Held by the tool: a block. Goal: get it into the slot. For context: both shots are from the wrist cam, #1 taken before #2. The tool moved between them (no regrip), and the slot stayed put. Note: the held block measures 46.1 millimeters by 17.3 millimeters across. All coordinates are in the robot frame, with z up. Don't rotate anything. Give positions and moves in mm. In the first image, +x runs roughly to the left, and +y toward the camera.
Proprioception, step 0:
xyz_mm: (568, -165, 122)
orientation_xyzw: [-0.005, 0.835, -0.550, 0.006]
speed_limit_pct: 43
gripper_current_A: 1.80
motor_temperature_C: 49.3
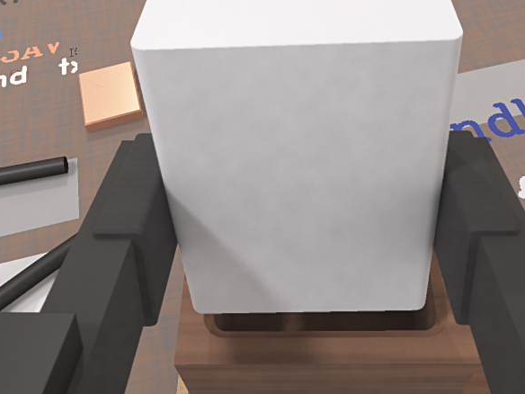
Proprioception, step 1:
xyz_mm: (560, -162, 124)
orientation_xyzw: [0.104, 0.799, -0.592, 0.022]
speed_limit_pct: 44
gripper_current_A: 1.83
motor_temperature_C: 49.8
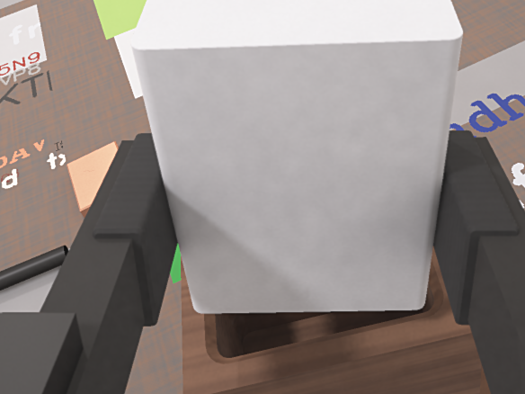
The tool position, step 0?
(568, -165, 122)
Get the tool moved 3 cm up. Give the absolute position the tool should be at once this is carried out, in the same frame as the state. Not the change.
(560, -162, 154)
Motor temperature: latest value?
49.8 C
